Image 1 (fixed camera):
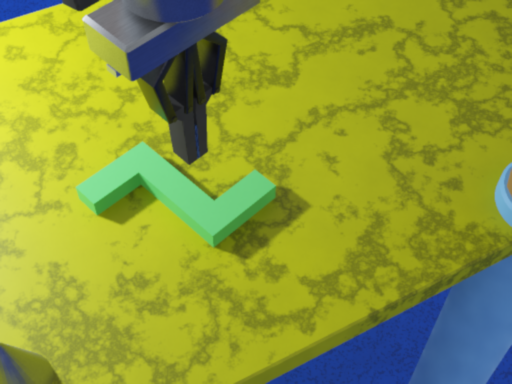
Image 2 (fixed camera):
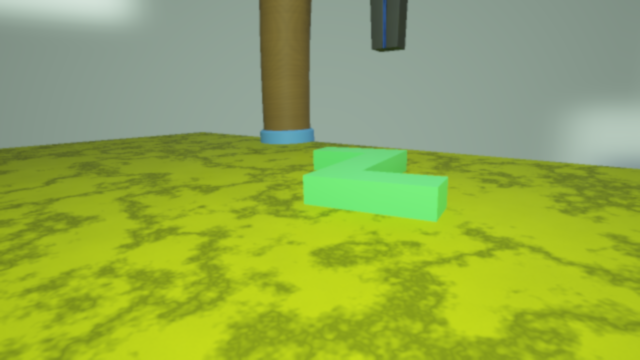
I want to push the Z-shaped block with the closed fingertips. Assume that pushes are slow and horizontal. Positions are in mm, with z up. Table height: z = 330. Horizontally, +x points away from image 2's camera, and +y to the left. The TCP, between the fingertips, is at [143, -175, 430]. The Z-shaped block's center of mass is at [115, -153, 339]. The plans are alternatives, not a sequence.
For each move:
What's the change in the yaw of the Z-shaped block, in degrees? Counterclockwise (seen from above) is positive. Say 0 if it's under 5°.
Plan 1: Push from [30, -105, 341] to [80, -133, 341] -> 0
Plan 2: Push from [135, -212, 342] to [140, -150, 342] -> 26
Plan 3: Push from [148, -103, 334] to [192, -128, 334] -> -12
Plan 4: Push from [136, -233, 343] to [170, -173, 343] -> 19
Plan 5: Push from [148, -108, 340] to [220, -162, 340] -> -26
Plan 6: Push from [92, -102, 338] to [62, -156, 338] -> 32
